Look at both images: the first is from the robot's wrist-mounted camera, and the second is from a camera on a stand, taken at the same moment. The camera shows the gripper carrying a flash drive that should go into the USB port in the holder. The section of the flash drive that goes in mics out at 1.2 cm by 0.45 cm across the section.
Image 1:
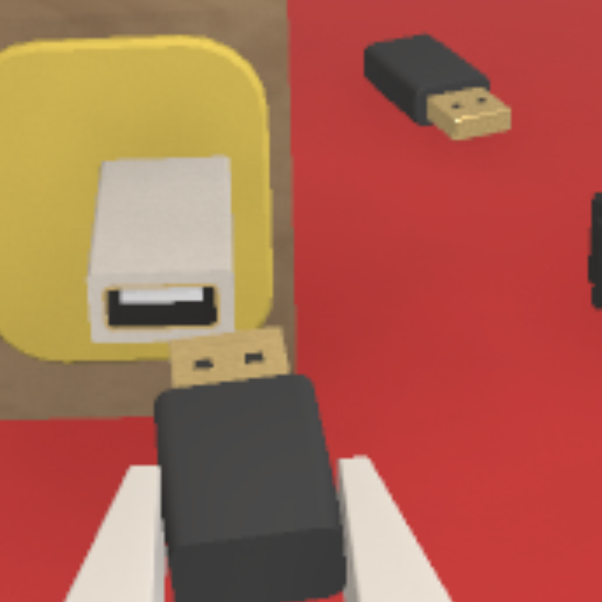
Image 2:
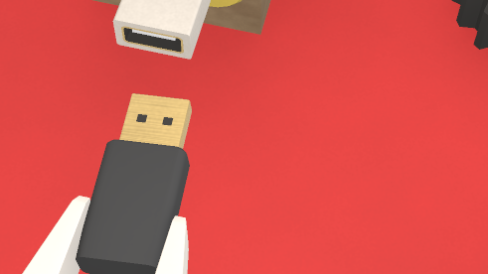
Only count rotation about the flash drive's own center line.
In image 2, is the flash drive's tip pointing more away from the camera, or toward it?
away

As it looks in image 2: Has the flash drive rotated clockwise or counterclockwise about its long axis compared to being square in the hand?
counterclockwise

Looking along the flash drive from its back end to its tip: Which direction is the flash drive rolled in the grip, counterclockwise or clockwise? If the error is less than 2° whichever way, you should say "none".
counterclockwise

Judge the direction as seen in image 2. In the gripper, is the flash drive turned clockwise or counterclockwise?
counterclockwise

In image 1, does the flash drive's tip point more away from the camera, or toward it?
away
